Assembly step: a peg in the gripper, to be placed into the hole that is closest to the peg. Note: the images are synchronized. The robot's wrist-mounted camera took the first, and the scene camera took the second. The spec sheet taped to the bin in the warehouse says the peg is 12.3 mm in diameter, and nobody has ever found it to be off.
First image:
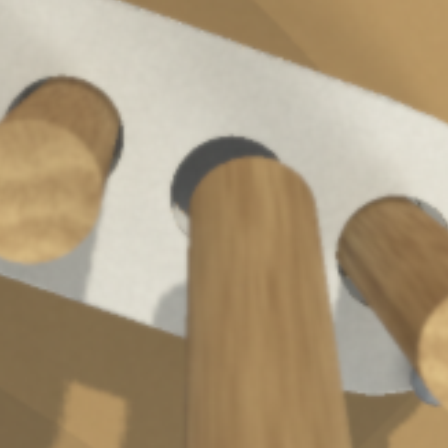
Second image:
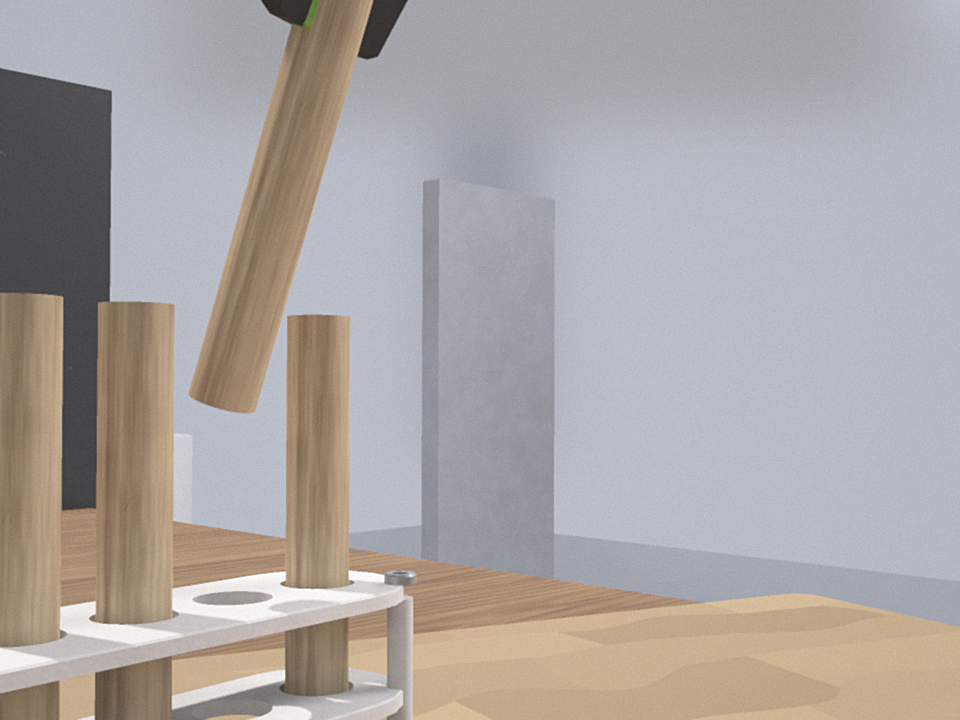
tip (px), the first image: (252, 215)
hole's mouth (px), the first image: (230, 196)
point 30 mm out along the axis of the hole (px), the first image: (246, 234)
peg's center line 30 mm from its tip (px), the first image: (263, 384)
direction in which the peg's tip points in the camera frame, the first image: [0.01, -0.48, 0.88]
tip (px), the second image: (222, 402)
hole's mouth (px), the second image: (233, 598)
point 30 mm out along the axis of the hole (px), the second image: (234, 432)
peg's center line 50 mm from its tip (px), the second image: (297, 136)
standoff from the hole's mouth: 35.4 mm
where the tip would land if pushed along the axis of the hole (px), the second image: (220, 596)
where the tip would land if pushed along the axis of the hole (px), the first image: (232, 173)
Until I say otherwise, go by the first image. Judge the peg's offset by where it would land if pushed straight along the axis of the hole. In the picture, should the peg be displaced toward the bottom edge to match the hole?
Yes
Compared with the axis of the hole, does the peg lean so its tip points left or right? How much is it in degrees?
right, 2°
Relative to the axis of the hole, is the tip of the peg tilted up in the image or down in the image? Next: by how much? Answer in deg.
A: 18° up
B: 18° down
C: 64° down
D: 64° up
A
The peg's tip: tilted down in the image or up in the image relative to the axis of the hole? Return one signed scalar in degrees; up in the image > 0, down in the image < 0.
18
